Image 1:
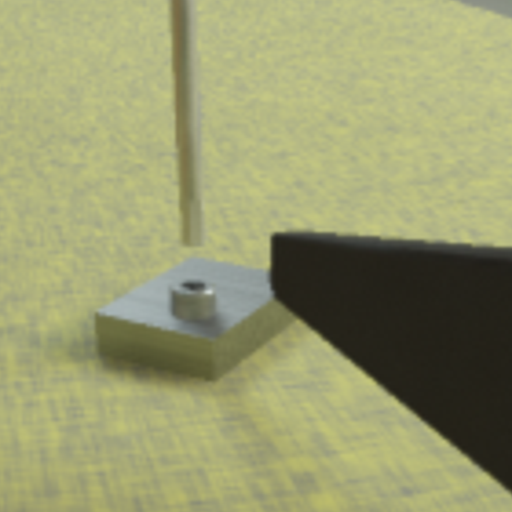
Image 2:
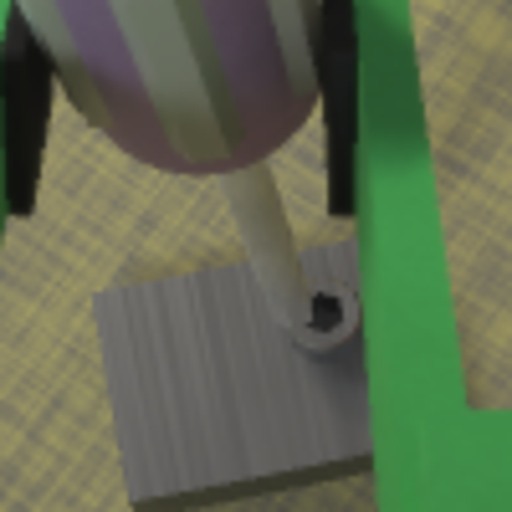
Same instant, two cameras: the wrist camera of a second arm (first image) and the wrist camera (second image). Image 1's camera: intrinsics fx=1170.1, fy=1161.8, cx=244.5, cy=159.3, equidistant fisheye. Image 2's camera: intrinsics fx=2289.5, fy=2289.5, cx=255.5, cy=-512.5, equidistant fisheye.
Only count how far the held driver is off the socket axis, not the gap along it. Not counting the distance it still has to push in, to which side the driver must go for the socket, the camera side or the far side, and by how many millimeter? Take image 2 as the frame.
To the far side, 1.7 mm.
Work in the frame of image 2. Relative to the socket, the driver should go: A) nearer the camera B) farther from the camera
B
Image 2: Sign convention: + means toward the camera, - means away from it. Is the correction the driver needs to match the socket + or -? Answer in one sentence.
The correction is -.
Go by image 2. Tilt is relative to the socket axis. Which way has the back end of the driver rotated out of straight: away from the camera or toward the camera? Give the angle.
Toward the camera, 3°
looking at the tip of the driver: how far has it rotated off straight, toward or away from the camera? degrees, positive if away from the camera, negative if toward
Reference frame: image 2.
+3°
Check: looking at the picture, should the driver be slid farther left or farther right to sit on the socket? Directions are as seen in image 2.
Farther right
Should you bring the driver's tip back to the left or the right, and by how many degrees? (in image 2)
The left, 2°
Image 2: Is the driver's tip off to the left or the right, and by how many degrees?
The right, 2°
